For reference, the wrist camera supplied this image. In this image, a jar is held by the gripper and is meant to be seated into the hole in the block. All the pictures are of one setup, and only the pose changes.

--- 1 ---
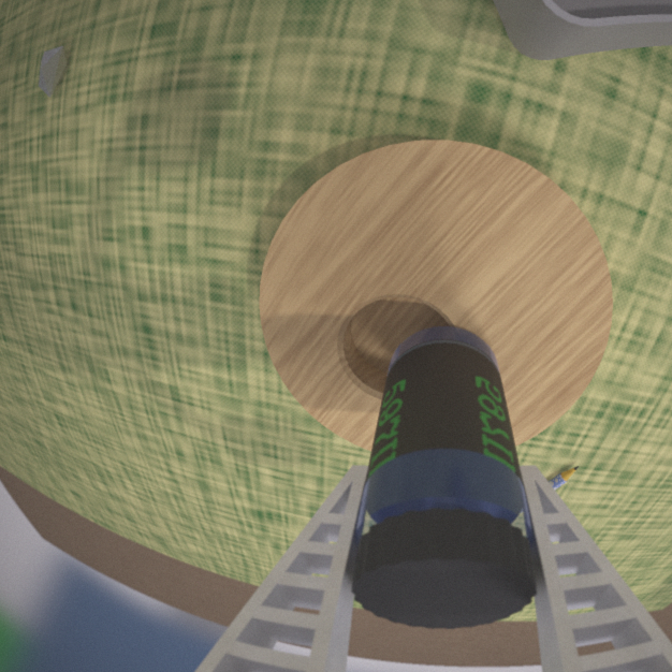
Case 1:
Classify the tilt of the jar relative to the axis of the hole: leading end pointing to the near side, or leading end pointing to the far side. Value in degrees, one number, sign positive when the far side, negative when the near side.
0
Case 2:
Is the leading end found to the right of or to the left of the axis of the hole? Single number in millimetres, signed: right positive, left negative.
18.5
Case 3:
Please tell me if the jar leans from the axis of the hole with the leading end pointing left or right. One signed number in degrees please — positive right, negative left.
0
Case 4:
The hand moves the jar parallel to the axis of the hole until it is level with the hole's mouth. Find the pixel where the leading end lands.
(443,372)

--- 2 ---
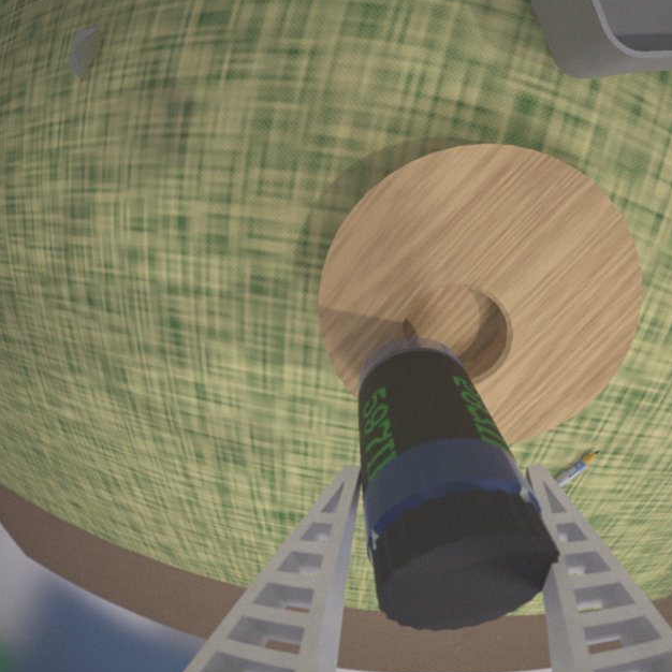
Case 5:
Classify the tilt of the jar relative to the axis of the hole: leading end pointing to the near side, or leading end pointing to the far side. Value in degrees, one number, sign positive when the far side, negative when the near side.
3
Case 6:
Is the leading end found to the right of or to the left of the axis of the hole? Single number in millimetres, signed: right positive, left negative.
-19.0
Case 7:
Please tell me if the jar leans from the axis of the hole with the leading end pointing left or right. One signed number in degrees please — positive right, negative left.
-9
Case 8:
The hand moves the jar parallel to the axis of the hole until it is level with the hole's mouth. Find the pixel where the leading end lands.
(411,369)

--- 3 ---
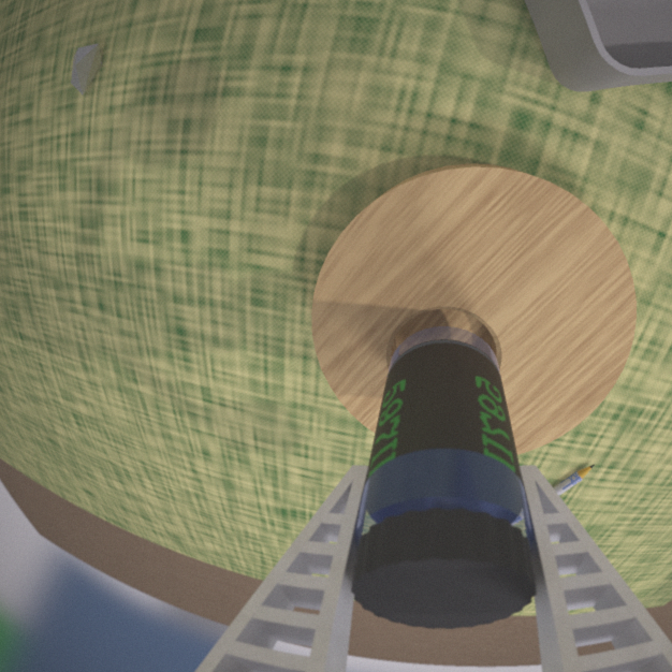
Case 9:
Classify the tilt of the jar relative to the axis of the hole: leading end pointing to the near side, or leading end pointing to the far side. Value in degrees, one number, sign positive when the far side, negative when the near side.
0
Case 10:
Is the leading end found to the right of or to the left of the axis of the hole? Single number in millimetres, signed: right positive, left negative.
0.0
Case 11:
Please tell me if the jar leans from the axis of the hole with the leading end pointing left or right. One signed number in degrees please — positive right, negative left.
0
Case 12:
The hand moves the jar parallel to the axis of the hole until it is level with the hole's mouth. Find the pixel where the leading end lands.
(444,359)

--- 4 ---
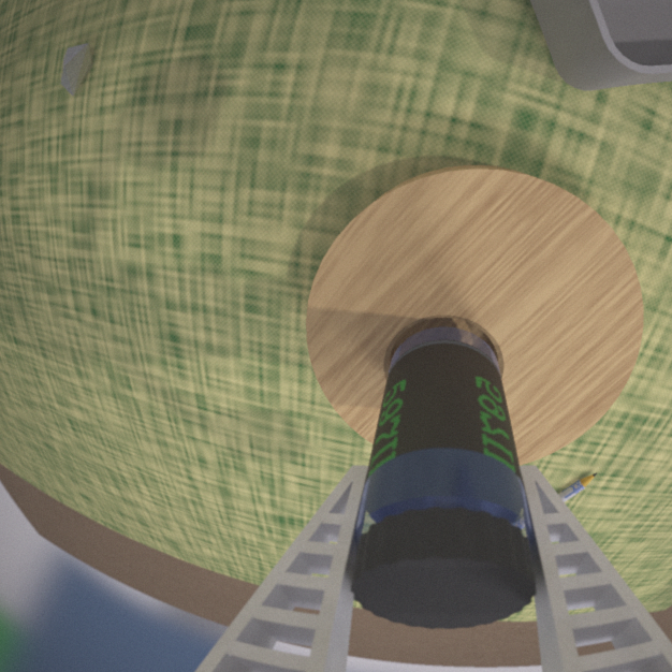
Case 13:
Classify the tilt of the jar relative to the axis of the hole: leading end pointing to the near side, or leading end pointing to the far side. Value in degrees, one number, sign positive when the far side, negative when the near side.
0
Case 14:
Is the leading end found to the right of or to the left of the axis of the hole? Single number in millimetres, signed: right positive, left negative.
0.2
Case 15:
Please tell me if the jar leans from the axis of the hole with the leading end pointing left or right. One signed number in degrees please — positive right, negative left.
0
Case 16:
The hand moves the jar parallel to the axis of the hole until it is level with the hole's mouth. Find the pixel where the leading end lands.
(444,370)

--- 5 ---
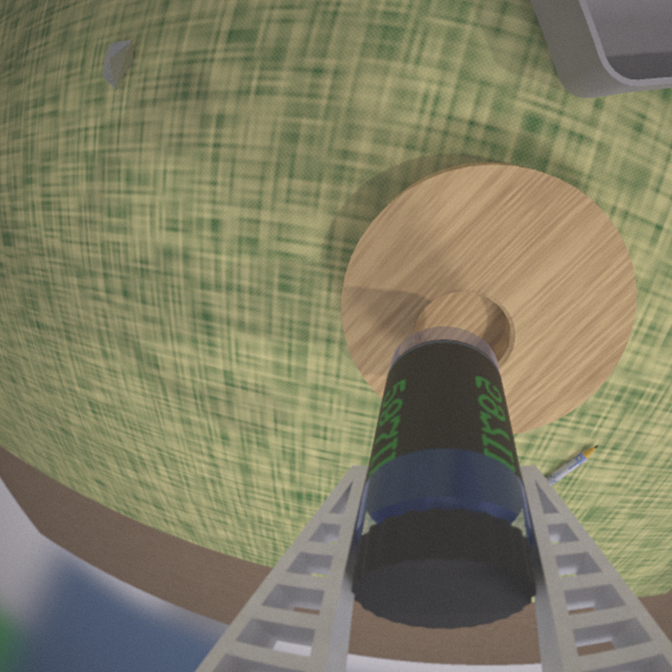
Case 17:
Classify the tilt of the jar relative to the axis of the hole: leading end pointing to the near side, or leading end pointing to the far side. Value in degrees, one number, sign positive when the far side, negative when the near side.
0
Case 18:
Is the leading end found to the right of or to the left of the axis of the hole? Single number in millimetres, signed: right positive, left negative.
-8.7
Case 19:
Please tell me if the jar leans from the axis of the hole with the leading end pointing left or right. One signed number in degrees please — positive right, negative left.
0
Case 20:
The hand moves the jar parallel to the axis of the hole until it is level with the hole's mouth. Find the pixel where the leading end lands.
(444,339)

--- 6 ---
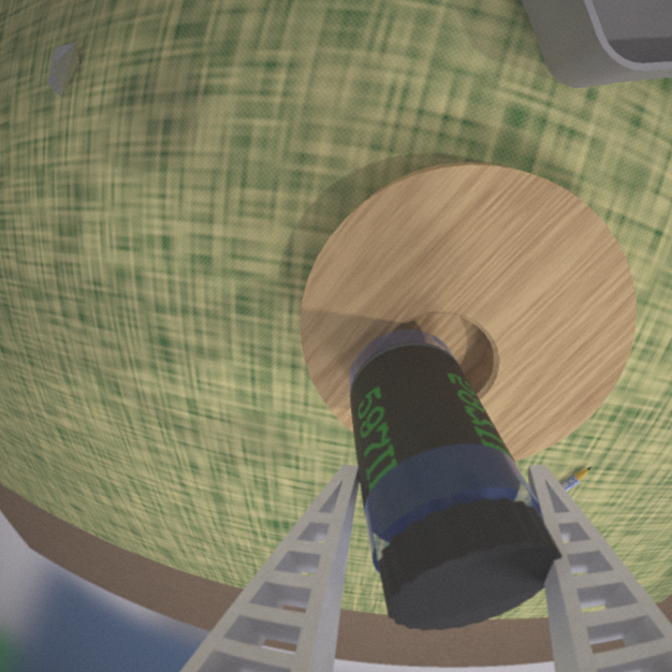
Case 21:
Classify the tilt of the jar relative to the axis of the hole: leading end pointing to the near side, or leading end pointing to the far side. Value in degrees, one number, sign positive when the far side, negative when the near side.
1
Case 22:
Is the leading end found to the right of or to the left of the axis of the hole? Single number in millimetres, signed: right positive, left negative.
-14.7
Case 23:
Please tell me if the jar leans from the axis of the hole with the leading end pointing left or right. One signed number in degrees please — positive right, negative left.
-12
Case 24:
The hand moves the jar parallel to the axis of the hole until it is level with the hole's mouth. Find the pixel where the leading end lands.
(403,371)

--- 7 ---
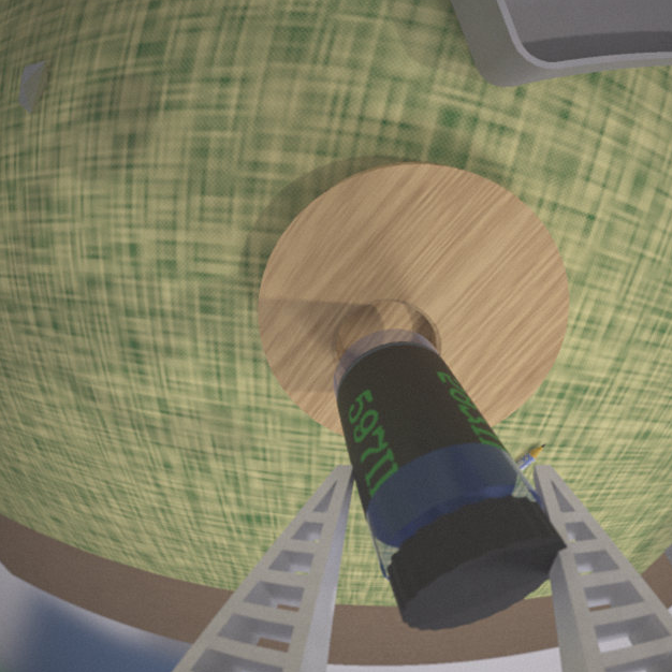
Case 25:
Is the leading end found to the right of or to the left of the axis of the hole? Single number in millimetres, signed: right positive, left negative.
0.0
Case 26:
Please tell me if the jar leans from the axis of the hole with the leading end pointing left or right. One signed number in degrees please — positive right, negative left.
-12
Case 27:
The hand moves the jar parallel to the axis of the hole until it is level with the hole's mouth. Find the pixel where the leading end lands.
(386,350)

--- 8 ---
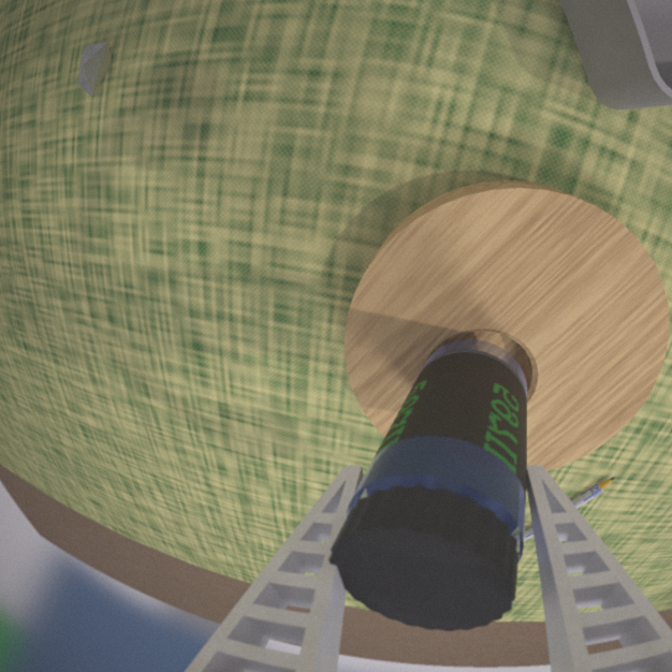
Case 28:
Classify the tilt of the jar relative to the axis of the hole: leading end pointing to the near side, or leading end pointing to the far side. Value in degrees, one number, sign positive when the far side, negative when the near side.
8
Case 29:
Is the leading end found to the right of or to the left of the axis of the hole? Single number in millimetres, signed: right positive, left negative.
-3.3
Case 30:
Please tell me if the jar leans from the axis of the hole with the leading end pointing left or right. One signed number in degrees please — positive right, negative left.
10
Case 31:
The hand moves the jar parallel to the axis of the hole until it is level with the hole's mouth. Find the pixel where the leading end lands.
(472,381)
